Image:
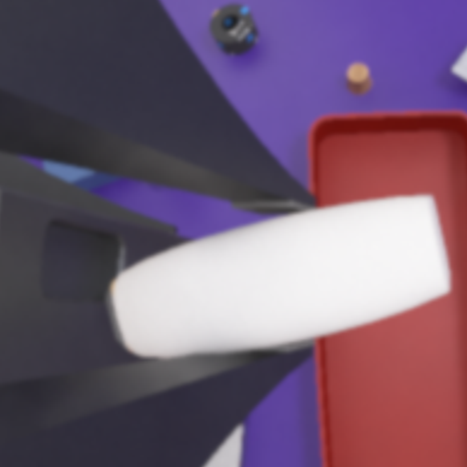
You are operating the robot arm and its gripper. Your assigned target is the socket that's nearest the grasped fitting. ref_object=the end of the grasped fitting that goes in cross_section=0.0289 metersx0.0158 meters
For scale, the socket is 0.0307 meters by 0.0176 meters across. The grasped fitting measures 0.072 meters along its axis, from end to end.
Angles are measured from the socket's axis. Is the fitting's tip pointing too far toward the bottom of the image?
Yes

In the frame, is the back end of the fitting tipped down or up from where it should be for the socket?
up

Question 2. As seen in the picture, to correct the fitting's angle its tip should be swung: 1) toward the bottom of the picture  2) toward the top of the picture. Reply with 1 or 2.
2

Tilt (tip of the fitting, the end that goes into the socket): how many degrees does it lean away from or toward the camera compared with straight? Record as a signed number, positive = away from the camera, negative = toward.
-4°

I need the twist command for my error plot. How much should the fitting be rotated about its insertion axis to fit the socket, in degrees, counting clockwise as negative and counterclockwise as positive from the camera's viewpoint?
-13°

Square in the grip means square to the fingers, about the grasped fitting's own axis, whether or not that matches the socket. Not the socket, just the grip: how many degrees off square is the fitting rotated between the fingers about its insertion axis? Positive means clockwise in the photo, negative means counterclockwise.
-9°

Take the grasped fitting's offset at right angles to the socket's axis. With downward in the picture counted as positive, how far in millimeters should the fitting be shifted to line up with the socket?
-10.1 mm

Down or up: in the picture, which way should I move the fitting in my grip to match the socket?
up

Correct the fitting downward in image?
No
